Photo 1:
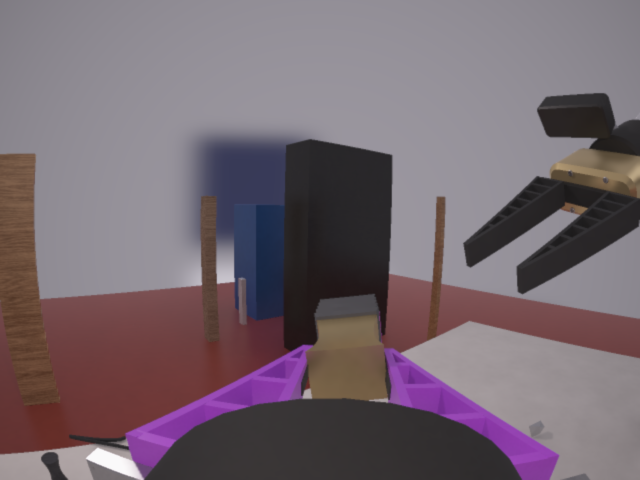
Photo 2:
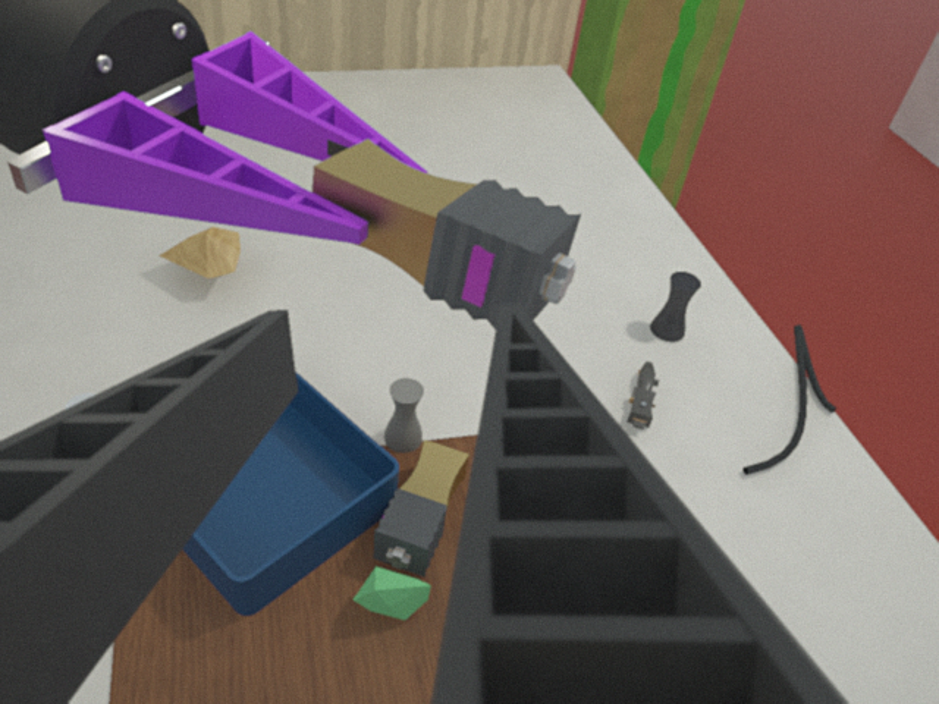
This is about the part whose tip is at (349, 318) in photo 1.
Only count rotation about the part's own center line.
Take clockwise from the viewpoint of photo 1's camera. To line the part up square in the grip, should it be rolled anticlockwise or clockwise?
Clockwise
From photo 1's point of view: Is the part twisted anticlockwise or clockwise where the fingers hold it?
Anticlockwise
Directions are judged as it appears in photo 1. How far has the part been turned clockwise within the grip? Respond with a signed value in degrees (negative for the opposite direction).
-8
